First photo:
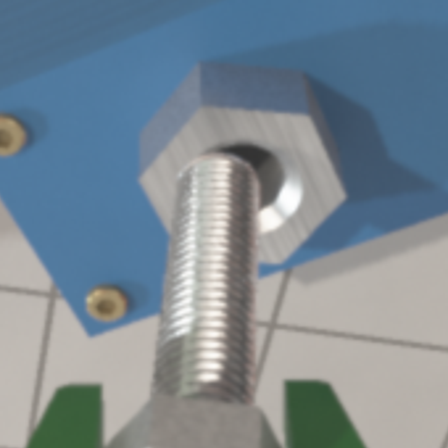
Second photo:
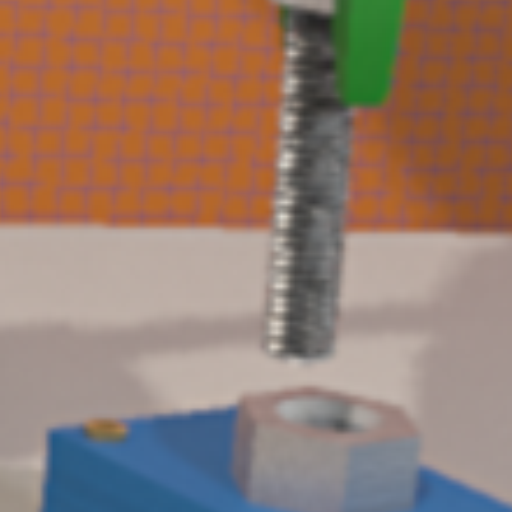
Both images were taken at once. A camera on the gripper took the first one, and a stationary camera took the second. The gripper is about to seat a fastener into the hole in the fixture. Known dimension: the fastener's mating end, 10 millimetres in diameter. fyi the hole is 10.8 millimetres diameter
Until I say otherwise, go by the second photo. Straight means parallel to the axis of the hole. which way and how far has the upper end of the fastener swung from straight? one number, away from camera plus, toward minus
-5°
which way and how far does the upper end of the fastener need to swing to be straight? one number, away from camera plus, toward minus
+5°
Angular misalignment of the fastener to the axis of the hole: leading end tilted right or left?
Right
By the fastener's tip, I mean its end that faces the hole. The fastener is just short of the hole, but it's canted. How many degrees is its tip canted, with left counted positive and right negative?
-2°
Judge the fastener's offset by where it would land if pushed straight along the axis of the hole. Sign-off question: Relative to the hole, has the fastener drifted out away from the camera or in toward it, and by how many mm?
In toward the camera, 5.4 mm
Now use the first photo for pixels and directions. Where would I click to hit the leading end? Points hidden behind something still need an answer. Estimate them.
(218, 188)
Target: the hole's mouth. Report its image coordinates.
(242, 188)
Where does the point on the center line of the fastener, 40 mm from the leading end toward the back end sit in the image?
(201, 413)
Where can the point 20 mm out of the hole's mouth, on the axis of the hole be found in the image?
(250, 289)
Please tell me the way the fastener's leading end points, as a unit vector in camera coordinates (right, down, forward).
[0.06, -0.58, 0.81]
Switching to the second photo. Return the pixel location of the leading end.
(298, 352)
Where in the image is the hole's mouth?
(330, 415)
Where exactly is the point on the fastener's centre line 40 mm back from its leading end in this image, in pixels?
(322, 52)
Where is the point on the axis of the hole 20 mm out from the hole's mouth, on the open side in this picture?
(348, 270)
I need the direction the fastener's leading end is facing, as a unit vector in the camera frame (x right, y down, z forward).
[-0.14, 0.89, 0.44]
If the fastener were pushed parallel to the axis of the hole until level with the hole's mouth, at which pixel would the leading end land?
(290, 421)
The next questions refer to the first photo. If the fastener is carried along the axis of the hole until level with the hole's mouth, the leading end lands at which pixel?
(215, 143)
